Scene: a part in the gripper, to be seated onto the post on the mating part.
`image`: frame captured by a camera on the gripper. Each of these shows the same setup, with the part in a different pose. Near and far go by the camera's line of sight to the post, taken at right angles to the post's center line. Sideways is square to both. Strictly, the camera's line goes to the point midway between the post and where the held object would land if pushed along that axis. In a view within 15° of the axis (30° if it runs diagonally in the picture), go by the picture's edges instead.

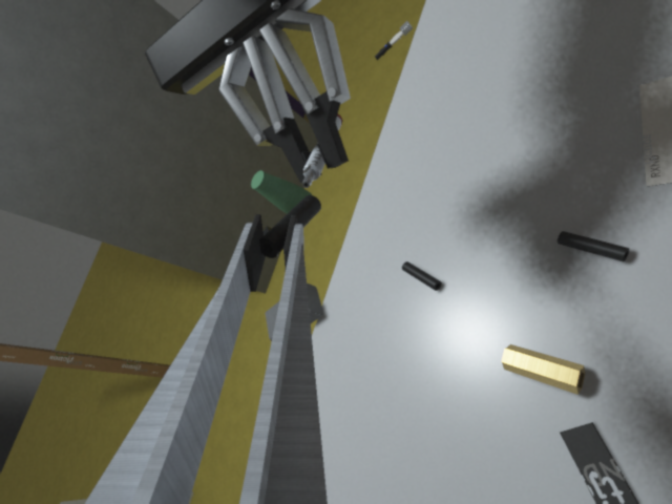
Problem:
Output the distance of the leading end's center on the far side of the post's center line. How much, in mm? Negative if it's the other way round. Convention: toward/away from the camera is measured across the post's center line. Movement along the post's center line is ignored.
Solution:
4
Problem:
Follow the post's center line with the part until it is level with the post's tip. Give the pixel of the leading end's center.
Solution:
(315, 196)
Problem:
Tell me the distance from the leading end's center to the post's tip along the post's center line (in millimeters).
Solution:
8 mm

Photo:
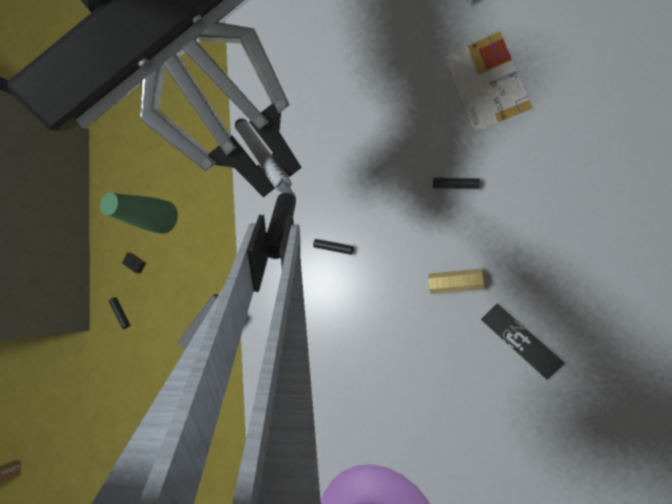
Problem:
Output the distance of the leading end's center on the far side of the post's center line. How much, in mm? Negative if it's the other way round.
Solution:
-5
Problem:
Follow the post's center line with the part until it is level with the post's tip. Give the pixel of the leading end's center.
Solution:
(283, 196)
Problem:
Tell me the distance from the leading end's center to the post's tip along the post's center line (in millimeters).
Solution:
5 mm

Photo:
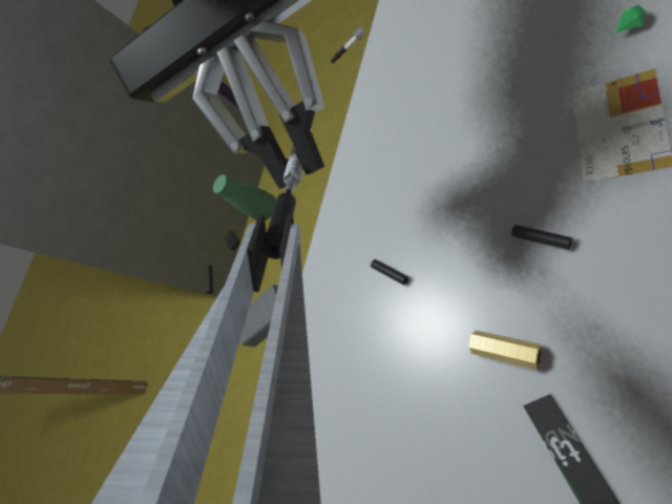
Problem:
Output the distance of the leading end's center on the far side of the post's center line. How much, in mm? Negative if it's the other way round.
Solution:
0
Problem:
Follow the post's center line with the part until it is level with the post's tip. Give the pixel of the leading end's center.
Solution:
(288, 191)
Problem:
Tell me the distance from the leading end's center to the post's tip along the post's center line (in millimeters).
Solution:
10 mm

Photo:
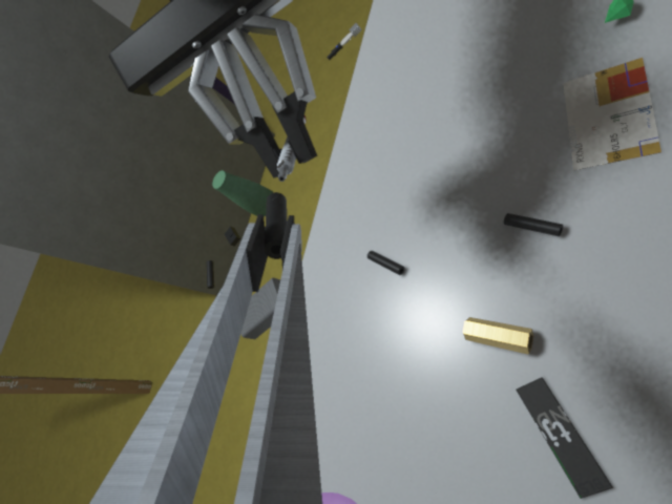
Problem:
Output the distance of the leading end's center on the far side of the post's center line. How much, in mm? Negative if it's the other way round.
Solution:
2
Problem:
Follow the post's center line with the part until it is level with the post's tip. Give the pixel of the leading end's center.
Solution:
(282, 182)
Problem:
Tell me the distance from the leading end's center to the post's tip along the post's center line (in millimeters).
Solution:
21 mm

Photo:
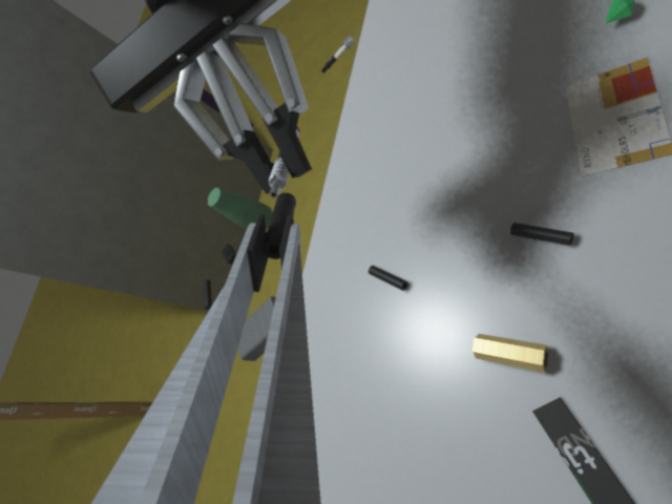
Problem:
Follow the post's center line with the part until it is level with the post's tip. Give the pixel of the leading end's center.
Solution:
(287, 198)
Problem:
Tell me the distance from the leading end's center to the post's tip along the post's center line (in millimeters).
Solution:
3 mm

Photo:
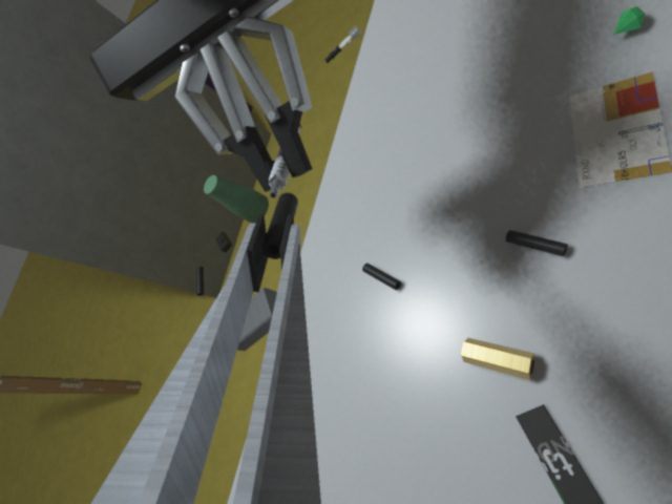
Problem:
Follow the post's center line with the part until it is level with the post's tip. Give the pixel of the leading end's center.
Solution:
(288, 199)
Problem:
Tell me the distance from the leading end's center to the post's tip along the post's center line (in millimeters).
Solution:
2 mm

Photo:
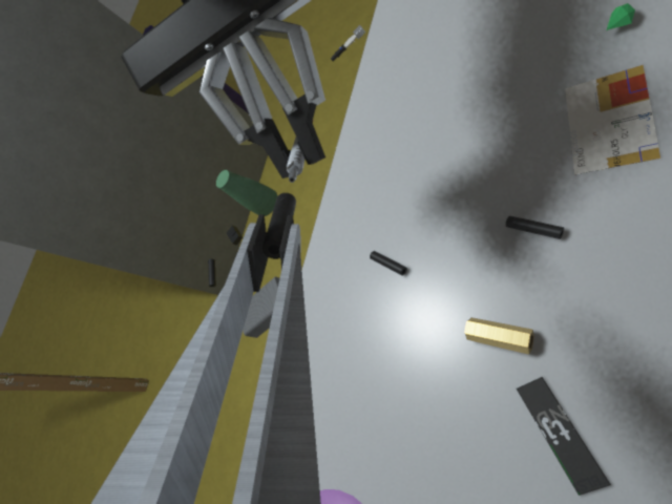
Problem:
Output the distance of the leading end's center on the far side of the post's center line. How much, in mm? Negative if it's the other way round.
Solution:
0
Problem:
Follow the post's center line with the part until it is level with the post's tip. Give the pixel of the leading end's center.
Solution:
(291, 179)
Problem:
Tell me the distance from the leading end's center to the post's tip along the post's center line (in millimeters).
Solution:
24 mm
